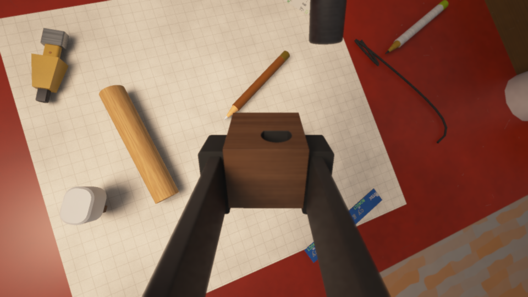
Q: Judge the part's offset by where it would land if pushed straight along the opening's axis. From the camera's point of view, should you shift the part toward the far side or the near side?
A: The near side
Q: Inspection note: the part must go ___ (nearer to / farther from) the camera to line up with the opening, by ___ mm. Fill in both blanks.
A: Nearer to, 4.1 mm
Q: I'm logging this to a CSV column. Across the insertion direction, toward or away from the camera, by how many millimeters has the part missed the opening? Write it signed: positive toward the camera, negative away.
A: -4.1
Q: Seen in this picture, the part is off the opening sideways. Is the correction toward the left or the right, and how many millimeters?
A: Toward the left, 13.2 mm
